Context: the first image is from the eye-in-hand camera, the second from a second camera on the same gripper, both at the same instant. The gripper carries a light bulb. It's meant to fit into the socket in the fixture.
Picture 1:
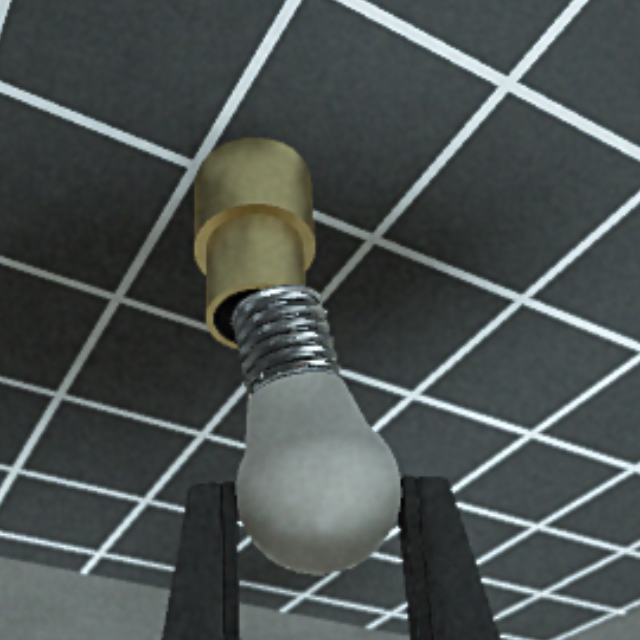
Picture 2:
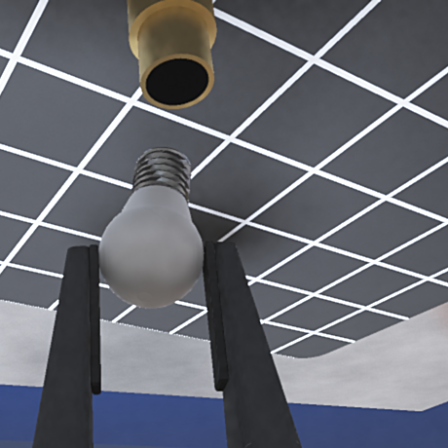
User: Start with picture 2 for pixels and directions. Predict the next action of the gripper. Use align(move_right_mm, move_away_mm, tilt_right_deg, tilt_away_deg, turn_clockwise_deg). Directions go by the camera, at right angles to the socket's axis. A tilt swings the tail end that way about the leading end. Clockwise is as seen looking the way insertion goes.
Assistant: align(4.8, -15.4, 8, 12, 0)
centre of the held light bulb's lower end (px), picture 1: (276, 308)
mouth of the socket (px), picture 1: (256, 318)
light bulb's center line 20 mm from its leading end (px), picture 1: (304, 434)
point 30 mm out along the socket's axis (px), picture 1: (261, 473)
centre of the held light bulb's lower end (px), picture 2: (163, 167)
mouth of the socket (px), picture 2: (177, 83)
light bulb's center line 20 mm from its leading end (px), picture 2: (155, 226)
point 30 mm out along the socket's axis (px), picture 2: (187, 190)
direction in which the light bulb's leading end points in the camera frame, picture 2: [0.15, -0.79, 0.60]
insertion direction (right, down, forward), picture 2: [-0.02, -0.90, 0.44]
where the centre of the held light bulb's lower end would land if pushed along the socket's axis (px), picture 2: (160, 130)
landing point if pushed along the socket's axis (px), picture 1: (273, 248)
